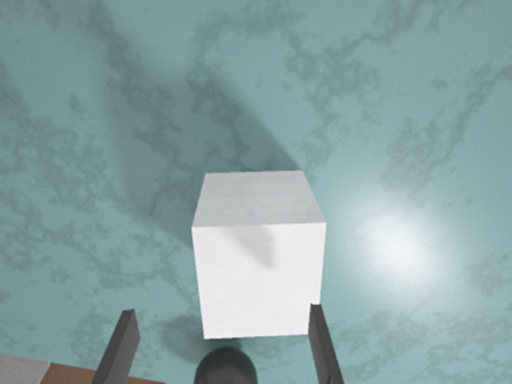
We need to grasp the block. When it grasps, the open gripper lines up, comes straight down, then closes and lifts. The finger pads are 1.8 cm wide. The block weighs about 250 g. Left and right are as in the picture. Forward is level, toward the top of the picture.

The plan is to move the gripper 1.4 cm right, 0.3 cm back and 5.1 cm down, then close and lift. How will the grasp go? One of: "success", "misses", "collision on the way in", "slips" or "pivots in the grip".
success
